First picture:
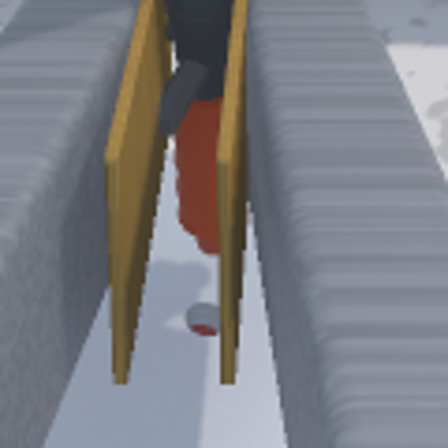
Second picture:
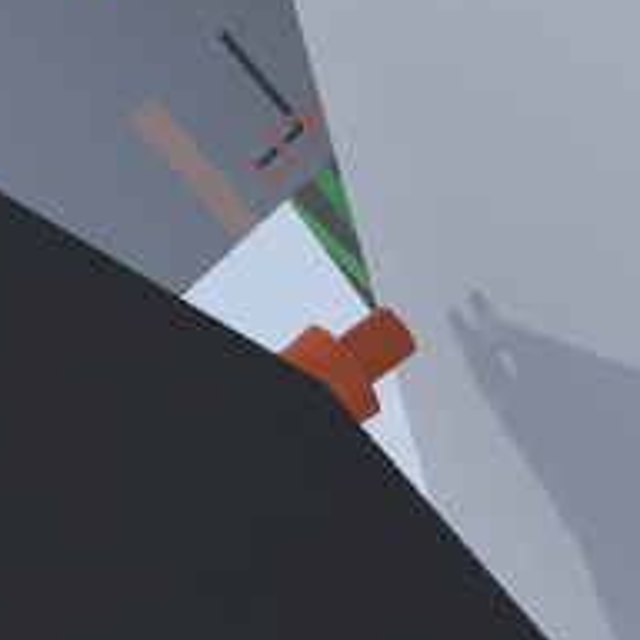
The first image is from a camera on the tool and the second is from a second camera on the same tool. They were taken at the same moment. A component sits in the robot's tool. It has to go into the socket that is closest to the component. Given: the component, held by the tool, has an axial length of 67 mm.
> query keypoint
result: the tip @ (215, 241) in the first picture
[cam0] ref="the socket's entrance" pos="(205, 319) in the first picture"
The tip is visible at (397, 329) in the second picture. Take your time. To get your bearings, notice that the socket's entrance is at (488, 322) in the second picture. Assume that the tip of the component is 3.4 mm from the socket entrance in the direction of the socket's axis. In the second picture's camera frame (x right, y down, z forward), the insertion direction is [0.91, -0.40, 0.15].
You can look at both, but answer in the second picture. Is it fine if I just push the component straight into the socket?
No. Swing the component's rear end 11° up in the image, pivoting on its tip. Move the component 2 mm down in the image and 6 mm toward the camera. Then push it straight in.
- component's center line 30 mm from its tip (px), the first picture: (202, 16)
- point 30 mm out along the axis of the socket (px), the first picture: (252, 78)
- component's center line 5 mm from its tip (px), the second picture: (336, 374)
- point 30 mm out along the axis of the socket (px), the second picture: (44, 532)
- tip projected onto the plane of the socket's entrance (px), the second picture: (445, 307)
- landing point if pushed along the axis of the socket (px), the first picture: (210, 266)
